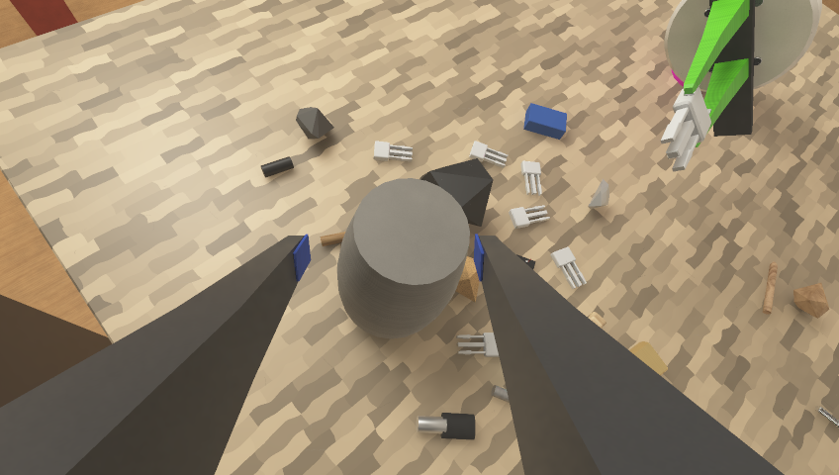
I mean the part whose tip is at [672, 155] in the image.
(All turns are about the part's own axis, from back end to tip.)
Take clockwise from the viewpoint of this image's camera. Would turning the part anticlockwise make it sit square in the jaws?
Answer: no

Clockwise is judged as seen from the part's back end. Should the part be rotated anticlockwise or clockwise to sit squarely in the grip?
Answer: anticlockwise

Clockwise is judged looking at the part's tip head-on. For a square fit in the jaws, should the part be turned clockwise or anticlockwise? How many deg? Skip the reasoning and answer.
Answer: 13 deg clockwise

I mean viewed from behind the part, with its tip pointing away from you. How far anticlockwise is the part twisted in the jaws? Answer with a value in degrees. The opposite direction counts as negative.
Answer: -13
